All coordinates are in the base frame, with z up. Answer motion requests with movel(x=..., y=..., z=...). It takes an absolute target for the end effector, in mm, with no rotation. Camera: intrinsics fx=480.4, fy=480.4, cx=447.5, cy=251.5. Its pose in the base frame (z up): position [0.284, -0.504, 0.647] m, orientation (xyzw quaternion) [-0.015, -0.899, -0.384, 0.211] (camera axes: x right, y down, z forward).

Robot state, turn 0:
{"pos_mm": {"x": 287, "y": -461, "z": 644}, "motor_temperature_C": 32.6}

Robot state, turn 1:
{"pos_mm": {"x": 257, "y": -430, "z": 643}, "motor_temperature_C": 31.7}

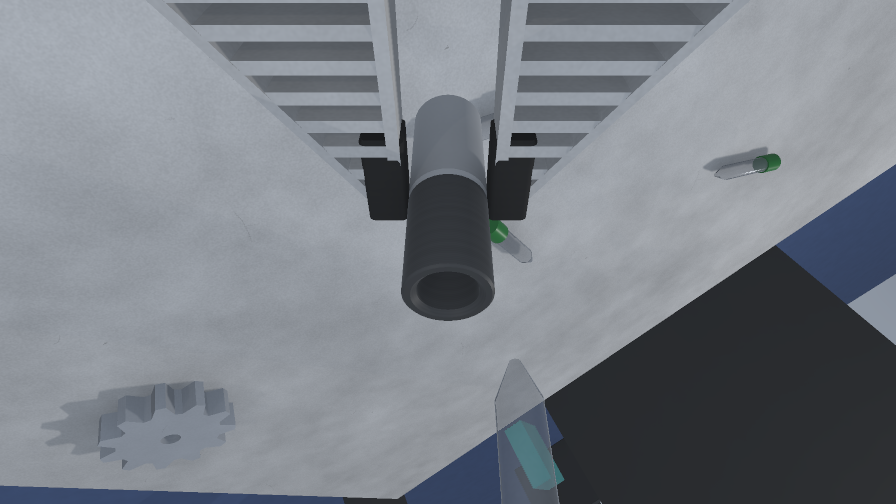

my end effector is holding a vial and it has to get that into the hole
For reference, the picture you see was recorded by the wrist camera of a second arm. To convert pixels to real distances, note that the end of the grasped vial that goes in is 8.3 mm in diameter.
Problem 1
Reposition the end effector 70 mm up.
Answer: movel(x=257, y=-430, z=713)

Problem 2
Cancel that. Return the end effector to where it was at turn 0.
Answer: movel(x=287, y=-461, z=644)

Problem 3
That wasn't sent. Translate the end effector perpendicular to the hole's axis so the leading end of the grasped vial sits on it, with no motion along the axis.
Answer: movel(x=270, y=-444, z=638)

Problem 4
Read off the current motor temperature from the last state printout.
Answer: 31.7 C
